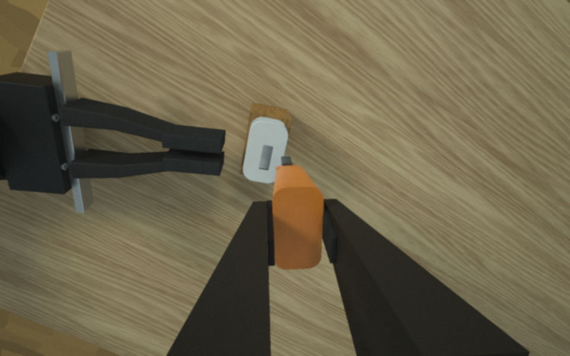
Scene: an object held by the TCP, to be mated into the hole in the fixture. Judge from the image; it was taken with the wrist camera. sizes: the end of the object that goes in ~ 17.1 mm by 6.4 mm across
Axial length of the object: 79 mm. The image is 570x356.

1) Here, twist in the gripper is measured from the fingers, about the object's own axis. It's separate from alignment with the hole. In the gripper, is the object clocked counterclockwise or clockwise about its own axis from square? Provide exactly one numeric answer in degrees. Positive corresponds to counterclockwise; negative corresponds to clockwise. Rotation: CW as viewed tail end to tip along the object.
0
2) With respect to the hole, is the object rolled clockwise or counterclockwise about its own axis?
Counterclockwise
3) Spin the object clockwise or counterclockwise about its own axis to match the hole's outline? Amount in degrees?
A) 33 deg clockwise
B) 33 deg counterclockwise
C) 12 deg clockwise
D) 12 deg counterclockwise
C
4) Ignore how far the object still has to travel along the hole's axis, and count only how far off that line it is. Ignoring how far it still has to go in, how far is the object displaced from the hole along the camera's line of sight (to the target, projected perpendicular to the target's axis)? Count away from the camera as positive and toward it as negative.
+6 mm
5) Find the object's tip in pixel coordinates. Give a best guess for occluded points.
(285,168)
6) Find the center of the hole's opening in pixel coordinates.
(265,157)
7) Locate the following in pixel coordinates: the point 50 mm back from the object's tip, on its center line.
(292,200)
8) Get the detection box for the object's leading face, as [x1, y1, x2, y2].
[281, 156, 290, 179]
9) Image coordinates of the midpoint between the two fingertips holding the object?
(294,210)
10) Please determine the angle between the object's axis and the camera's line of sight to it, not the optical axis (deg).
20 deg
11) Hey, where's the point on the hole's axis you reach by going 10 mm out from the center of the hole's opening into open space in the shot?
(265,162)
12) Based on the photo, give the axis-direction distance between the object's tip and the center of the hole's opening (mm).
9 mm
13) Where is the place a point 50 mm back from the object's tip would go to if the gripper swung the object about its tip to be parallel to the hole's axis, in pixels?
(292,200)
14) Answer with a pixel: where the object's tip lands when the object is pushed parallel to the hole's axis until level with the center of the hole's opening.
(284,163)
